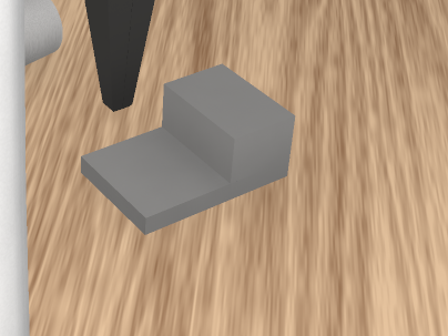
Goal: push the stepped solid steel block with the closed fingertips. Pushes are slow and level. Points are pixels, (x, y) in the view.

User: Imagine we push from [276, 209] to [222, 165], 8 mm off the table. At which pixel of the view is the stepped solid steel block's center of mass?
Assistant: [206, 142]

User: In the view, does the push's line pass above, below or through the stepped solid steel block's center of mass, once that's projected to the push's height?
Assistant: Through it

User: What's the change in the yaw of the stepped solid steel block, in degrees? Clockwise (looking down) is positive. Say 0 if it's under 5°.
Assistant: 0
